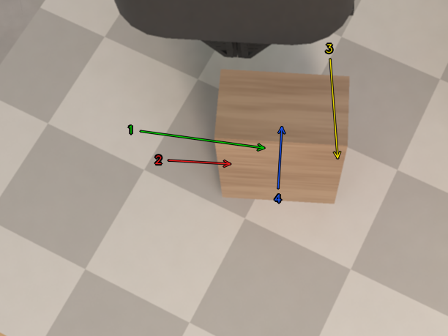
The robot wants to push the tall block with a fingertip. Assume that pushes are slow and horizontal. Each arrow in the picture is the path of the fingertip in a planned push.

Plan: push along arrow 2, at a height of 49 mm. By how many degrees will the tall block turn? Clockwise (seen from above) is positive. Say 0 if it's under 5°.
-21
